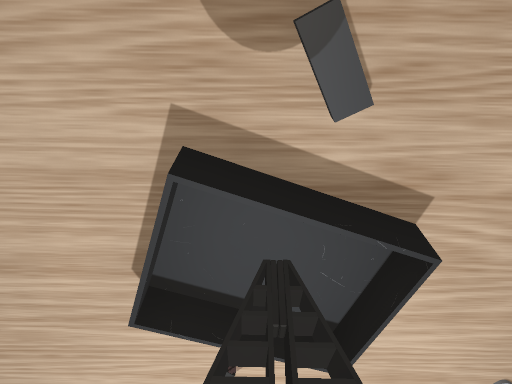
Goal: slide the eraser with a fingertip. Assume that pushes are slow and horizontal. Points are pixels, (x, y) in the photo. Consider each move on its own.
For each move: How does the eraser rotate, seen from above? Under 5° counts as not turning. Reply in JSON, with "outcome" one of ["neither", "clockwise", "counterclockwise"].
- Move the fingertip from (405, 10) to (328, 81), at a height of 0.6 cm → {"outcome": "clockwise"}
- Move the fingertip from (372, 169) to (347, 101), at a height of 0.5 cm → {"outcome": "neither"}
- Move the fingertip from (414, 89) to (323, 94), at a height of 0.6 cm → {"outcome": "clockwise"}
